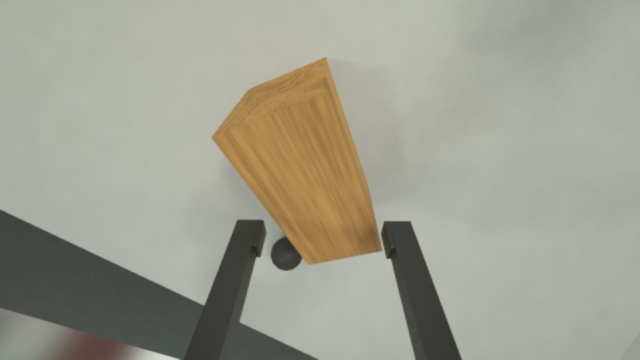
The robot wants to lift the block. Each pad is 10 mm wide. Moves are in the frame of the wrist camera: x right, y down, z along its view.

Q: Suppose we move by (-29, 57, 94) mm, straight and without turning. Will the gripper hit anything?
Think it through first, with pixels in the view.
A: Path of the gripper's tip: (323, 226) to (290, 267)
Height above the table: 61 mm to 25 mm
After 13 mm, a finger hits the block at (370, 239).
Answer: Yes.
